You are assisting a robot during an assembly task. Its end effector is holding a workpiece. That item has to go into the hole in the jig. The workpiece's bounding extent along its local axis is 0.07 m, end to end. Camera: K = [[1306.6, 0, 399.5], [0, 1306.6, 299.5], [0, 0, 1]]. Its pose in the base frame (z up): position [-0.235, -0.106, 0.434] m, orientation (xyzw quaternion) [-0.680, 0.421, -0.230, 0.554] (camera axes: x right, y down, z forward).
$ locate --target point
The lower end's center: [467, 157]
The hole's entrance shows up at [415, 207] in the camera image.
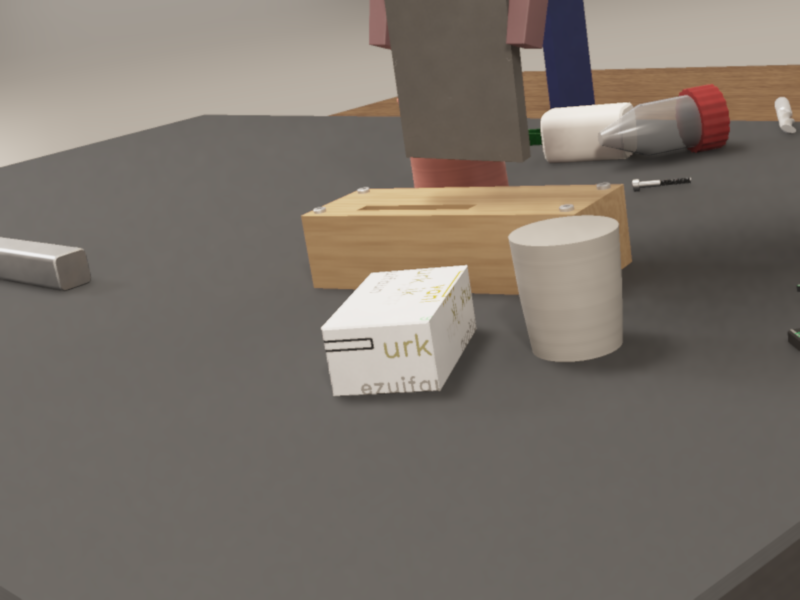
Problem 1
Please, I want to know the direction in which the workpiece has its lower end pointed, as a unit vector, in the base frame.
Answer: [0.09, 0.08, -0.99]

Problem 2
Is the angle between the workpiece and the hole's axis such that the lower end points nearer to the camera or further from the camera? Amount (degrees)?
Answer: 6.5° further

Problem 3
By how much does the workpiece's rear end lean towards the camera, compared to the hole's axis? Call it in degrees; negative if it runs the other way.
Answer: 6.5

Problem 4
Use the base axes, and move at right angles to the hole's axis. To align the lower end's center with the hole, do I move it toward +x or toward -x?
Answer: -x

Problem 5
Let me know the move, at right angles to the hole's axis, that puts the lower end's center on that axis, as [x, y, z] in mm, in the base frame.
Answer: [-15.9, 16.4, 0.0]

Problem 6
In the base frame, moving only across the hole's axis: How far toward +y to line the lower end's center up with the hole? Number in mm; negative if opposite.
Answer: 16.4

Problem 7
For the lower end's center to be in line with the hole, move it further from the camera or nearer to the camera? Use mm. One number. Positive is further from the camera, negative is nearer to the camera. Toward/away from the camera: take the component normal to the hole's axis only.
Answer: -4.5

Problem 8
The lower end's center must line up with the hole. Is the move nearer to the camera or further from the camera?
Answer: Nearer
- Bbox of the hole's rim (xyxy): [355, 204, 477, 210]
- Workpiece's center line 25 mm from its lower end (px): [459, 93]
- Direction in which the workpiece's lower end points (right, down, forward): [0.14, 0.91, 0.39]
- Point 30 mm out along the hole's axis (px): [403, 130]
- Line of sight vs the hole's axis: 77.6°
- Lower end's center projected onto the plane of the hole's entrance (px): [472, 196]
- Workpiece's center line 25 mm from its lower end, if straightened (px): [457, 92]
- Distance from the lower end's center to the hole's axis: 22.8 mm
